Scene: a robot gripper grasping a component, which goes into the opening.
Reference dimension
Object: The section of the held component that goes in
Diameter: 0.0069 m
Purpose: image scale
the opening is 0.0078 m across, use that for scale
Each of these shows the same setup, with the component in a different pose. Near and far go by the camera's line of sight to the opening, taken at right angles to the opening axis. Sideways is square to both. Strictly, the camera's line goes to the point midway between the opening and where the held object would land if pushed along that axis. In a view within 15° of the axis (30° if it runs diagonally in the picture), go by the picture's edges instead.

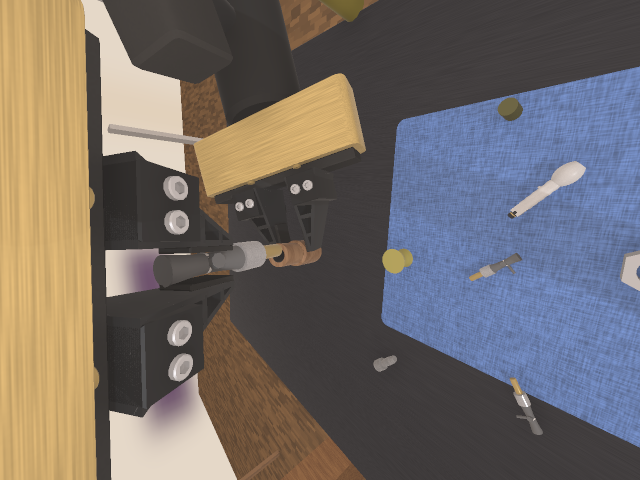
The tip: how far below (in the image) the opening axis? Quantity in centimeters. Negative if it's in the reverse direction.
-0.31

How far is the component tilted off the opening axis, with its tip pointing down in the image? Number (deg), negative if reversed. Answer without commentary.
-3

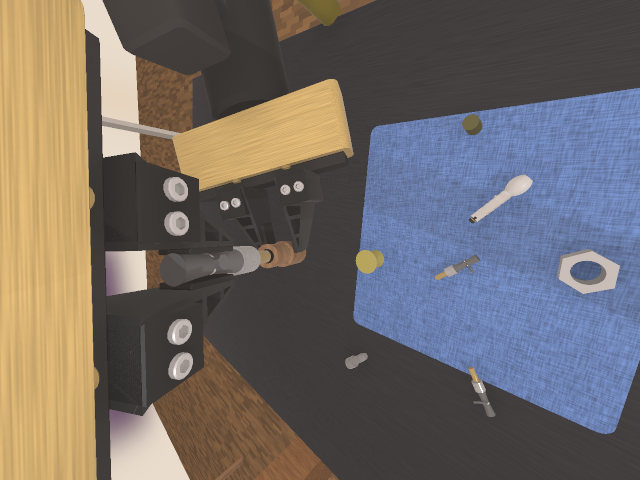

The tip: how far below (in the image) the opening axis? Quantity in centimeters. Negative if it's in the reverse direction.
0.00

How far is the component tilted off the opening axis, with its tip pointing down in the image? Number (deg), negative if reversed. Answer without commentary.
0

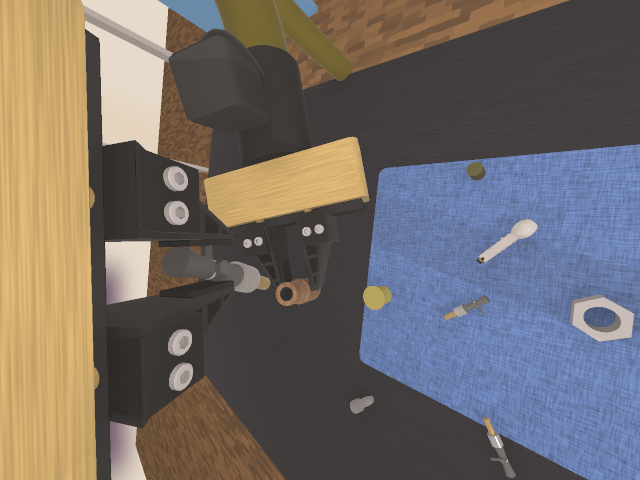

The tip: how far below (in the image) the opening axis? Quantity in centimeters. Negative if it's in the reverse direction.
-0.75

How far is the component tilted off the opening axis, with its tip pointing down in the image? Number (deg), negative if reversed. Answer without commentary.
+9

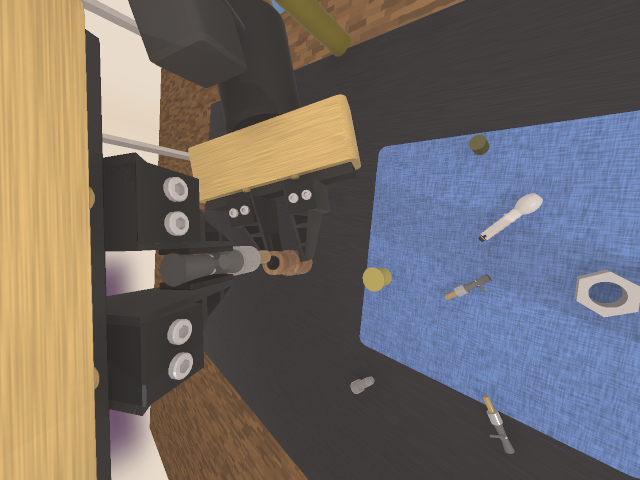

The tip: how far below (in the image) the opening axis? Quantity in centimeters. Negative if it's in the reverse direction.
-0.36

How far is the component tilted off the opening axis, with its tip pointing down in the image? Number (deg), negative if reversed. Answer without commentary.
-5

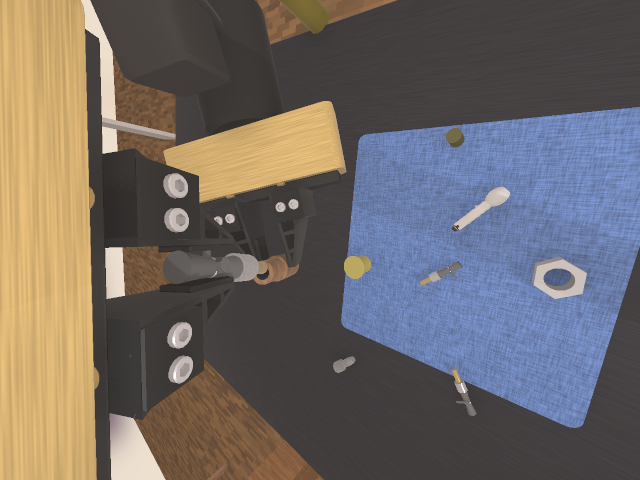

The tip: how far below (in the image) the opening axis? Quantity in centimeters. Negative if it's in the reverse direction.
-0.27

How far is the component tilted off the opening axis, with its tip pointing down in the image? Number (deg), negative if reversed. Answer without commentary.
+6

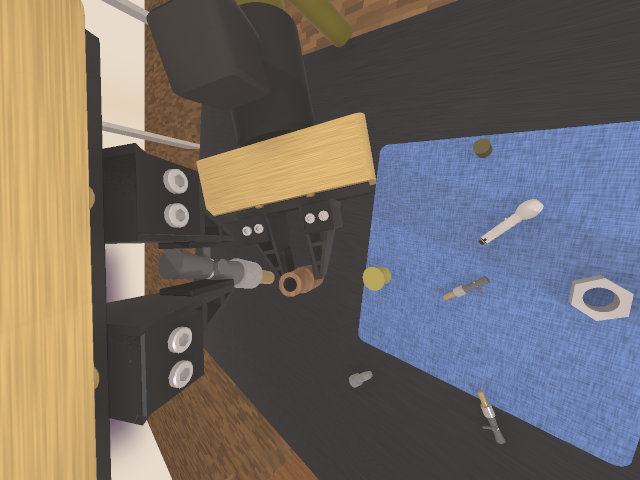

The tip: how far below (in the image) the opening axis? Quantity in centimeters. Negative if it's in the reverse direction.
-0.66

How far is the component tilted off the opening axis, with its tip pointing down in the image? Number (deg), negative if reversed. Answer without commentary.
+12

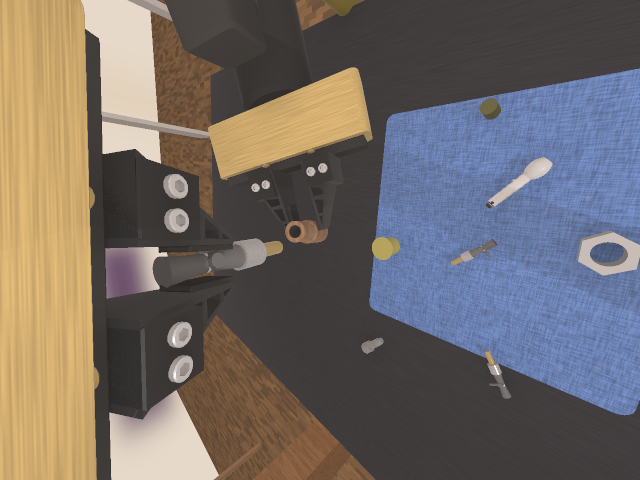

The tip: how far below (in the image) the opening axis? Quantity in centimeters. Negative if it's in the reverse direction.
+0.83

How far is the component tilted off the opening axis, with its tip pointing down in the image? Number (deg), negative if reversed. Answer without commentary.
-4

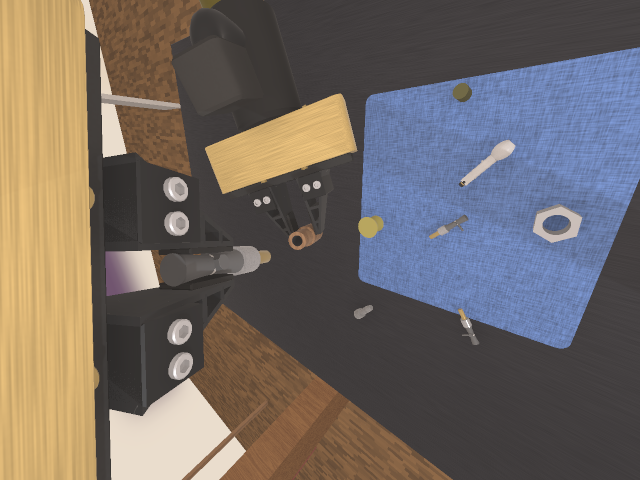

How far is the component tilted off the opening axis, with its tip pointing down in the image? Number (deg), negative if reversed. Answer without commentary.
+9
